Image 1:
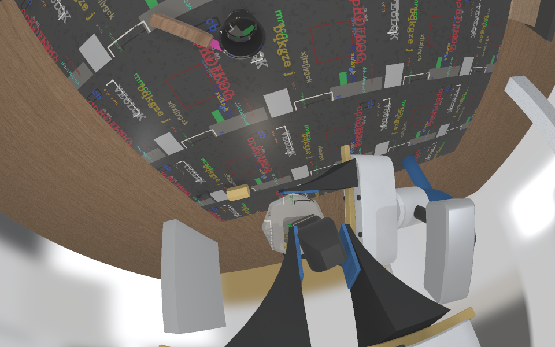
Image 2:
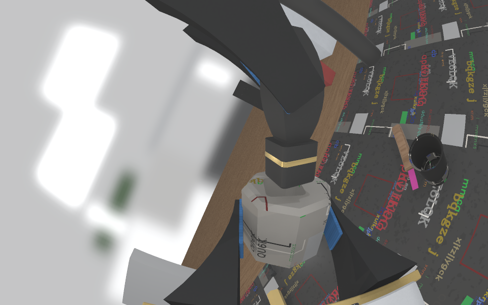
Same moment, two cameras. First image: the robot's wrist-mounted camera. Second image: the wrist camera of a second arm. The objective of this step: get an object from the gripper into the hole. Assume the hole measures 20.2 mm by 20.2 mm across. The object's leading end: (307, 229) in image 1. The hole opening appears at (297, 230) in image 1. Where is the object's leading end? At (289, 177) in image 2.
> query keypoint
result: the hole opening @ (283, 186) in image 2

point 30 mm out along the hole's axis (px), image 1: (302, 237)
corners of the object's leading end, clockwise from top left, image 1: (291, 223), (313, 213), (322, 235), (300, 245)
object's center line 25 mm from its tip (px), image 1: (313, 236)
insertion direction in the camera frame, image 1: [-0.02, 0.12, 0.99]
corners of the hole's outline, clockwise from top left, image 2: (262, 178), (296, 177), (307, 194), (266, 196)
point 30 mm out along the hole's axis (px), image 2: (287, 128)
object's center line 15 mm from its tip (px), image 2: (290, 147)
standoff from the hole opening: 8 mm
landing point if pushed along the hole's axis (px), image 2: (287, 191)
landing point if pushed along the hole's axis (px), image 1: (305, 228)

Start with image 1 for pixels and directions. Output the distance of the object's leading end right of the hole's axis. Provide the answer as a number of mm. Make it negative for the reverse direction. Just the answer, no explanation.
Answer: +6

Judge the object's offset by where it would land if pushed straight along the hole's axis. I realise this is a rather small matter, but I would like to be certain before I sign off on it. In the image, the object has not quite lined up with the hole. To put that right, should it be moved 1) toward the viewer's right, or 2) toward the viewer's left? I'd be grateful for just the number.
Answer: 2

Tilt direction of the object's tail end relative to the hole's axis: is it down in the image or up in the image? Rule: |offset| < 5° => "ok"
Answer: ok

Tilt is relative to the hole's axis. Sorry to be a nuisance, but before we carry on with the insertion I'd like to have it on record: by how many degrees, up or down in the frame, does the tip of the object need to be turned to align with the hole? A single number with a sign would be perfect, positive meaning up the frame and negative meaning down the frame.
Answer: -2°

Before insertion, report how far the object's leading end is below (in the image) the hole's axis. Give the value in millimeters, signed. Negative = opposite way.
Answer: -1

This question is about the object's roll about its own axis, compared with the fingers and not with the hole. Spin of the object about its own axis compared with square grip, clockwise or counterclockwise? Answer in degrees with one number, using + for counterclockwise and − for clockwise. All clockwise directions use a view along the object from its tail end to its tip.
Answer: +21

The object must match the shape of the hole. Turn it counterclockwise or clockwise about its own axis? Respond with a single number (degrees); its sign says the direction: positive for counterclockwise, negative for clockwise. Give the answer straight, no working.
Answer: -19

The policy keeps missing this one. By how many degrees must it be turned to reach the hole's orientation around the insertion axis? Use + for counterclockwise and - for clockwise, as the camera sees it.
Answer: -19°

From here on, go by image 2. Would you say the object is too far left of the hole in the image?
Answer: No
